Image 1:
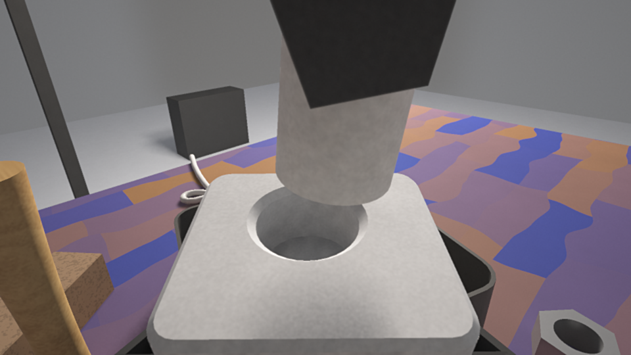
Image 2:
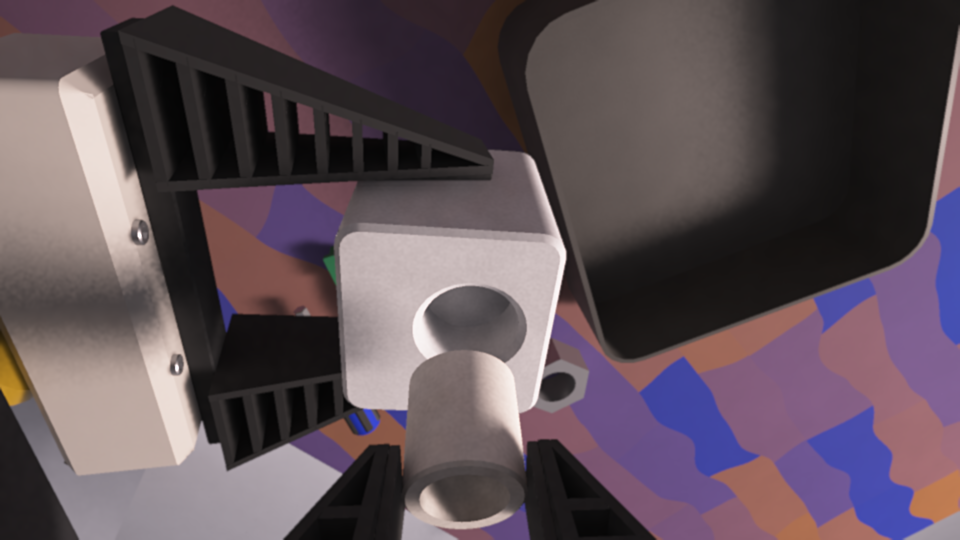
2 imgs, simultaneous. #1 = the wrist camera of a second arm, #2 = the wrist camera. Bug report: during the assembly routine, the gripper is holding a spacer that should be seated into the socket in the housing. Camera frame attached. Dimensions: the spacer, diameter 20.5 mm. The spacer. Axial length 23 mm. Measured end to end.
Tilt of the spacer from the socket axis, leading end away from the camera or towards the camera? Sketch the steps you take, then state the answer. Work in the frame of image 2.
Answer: Leading end at (461, 386)
20 mm back along its center line: (464, 481)
If it were straight, that would be at (463, 474)
The difference has a component of 8.0 px away from the camera
At about 3.89 px/mm, that's 8.0 / 3.89 = 2.1 mm
Its back end leans asin(2.1 / 20) = 6° that way, so its leading end points towards the camera
So: towards
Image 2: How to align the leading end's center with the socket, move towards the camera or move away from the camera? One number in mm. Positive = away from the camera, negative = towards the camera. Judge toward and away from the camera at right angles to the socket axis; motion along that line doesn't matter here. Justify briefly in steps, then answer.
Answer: Image 2: leading end at (461, 386), socket at (470, 330)
Image 1: leading end at (333, 171), socket at (307, 216)
Let g be the gap along the axis, d the offset away from image 2's camera, and s the offset to the right in image 2
s ≈ -2.0 mm
In image 2 it looks 10.7 mm out along the axis: 0.62 g + 0.78 d + 0.01 s = 10.7
In image 1 it looks 4.7 mm across the axis (right is positive): 1.0 d - 0.08 s = 4.7
Solving: g = 11.6 mm, d = 4.5 mm
So: -4.5
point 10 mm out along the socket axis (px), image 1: (306, 174)
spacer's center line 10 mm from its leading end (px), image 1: (341, 118)
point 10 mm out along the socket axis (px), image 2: (471, 363)
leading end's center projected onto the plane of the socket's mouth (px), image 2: (461, 347)
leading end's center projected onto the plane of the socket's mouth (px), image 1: (331, 221)
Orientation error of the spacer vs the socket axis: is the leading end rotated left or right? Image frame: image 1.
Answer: left
